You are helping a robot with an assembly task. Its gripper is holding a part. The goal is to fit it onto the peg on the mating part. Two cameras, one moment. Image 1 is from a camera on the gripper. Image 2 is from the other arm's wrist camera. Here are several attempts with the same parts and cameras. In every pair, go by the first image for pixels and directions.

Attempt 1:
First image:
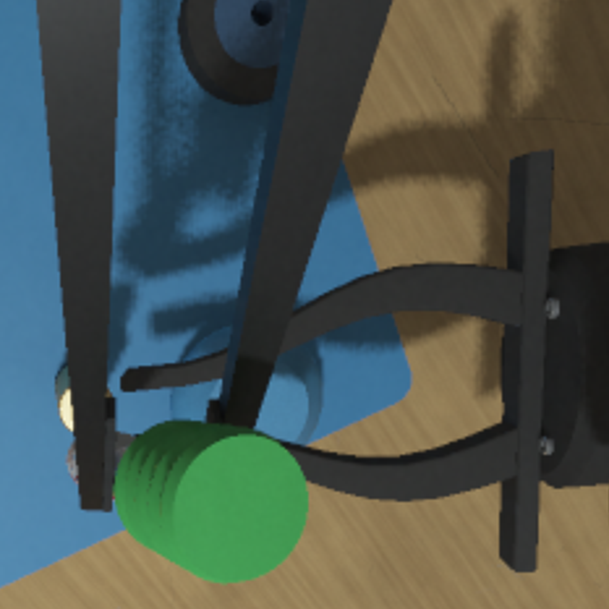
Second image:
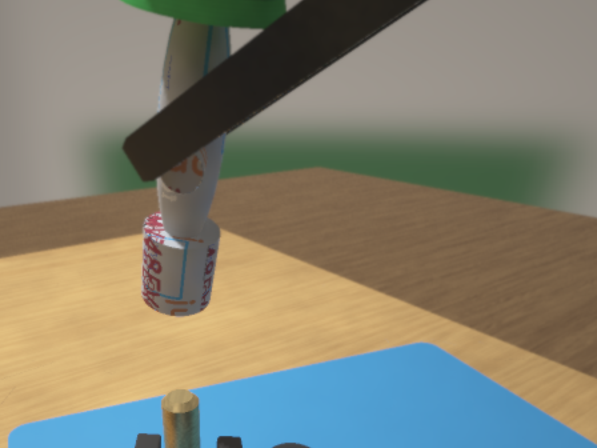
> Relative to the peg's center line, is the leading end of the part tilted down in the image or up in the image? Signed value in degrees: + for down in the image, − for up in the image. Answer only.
9
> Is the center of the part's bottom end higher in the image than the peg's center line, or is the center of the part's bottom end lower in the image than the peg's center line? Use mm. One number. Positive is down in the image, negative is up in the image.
0.0
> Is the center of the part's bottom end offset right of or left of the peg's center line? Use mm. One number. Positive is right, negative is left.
-1.5
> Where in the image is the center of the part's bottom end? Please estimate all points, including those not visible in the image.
(97, 459)
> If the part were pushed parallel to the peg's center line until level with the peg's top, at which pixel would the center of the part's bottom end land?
(89, 433)

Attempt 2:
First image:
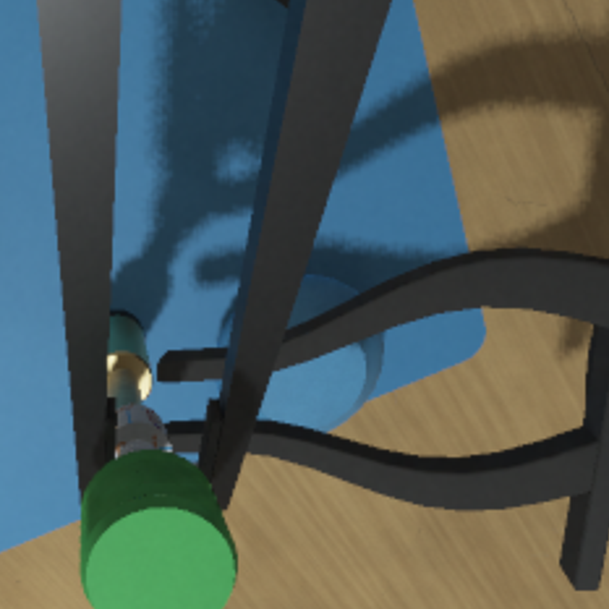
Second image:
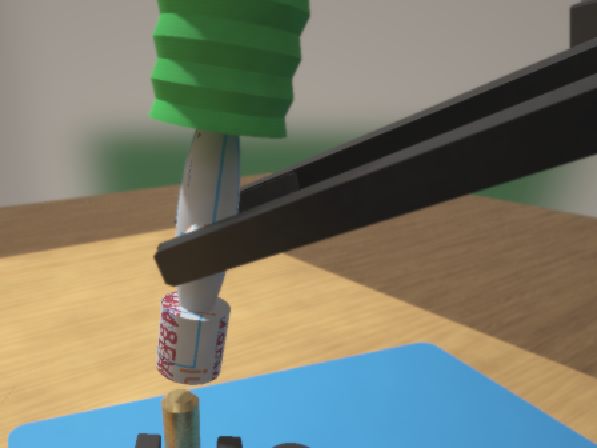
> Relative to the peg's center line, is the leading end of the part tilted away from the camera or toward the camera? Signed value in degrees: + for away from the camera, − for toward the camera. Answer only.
8
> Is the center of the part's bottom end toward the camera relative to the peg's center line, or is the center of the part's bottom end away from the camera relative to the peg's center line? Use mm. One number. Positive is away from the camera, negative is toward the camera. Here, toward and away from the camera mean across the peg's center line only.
-2.4
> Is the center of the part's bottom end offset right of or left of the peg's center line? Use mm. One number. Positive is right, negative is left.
1.3
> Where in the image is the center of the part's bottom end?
(133, 435)
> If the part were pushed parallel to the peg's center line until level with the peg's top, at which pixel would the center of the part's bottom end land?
(131, 419)

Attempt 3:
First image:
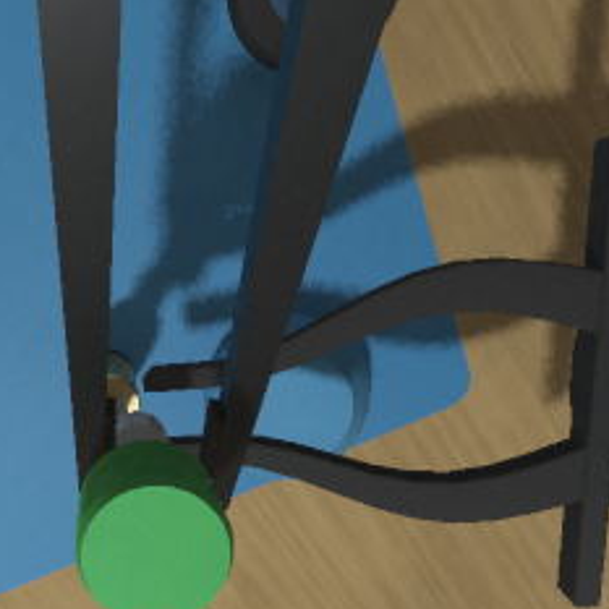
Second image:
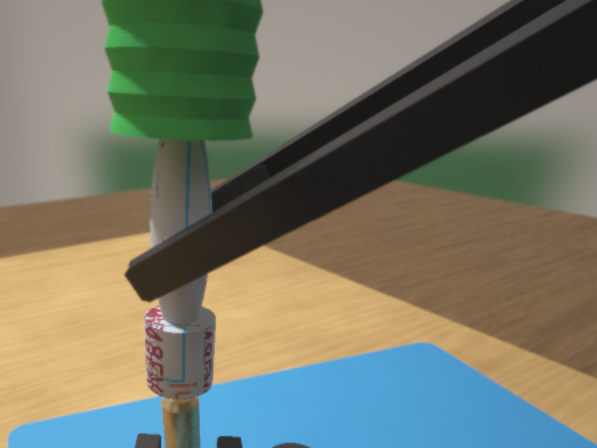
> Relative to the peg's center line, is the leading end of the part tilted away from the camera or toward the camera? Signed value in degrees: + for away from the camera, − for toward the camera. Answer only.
3
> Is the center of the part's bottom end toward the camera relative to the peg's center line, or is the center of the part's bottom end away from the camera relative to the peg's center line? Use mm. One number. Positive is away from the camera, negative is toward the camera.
-0.2
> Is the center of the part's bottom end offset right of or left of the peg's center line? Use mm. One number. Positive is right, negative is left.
5.2
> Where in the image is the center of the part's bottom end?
(135, 442)
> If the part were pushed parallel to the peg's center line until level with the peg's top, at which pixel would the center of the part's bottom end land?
(134, 433)

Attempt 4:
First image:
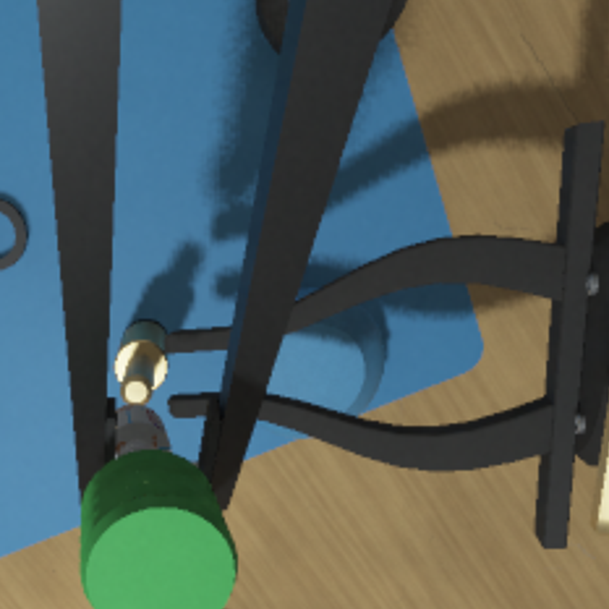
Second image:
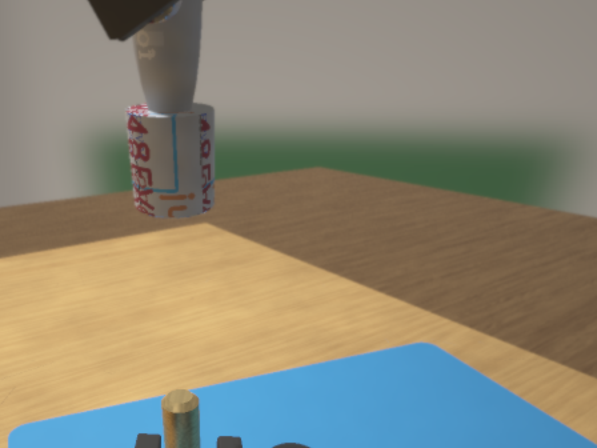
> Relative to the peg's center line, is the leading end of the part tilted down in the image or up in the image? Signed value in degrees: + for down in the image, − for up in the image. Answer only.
1
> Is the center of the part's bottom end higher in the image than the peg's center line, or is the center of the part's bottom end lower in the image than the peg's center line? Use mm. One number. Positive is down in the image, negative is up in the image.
-1.2
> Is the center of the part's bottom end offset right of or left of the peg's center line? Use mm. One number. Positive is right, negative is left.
1.5
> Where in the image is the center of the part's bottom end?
(133, 435)
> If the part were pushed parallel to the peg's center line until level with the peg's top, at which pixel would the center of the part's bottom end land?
(141, 388)

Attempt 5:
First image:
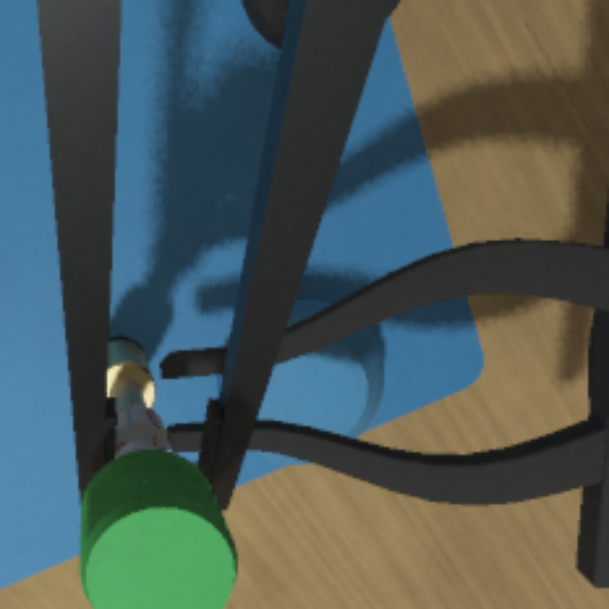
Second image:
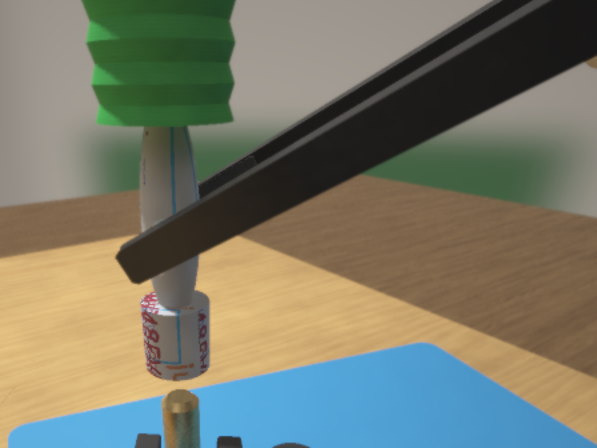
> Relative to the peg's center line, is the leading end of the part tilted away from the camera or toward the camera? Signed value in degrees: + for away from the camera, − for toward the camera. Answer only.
0
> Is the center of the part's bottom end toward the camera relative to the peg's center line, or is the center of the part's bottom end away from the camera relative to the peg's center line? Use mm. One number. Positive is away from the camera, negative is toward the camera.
0.0
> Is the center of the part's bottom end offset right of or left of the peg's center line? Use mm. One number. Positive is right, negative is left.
0.0
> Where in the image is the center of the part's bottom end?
(133, 435)
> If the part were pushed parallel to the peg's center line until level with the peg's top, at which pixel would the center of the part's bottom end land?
(131, 424)

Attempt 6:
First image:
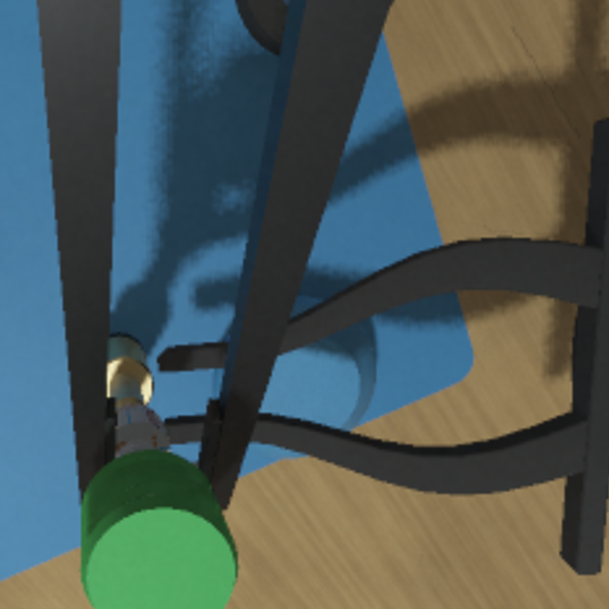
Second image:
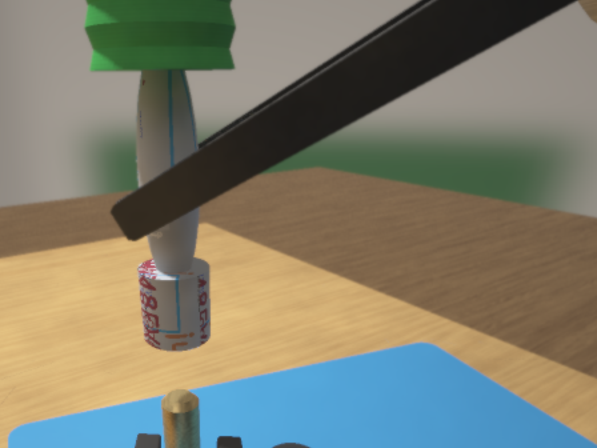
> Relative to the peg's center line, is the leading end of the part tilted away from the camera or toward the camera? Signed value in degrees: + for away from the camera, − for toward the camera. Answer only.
0
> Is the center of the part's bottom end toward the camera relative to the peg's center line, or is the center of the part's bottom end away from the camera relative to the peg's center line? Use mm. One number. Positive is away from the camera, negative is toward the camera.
-0.2
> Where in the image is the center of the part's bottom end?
(133, 434)
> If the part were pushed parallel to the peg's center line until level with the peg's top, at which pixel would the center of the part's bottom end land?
(129, 416)
